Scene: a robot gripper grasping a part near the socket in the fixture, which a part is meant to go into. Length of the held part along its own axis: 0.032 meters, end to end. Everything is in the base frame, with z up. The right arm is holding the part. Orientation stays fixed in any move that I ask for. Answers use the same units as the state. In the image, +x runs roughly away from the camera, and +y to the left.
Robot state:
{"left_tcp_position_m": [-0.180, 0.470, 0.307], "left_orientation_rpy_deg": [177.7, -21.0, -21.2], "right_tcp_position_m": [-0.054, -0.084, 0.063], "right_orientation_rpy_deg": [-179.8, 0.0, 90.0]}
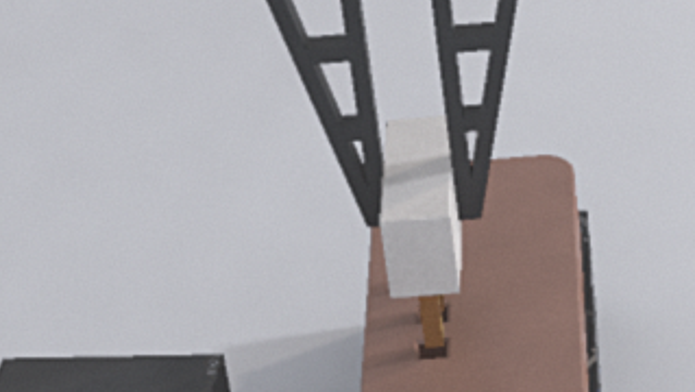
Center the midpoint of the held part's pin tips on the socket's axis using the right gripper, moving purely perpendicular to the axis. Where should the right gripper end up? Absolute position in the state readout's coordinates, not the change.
[-0.054, -0.083, 0.063]
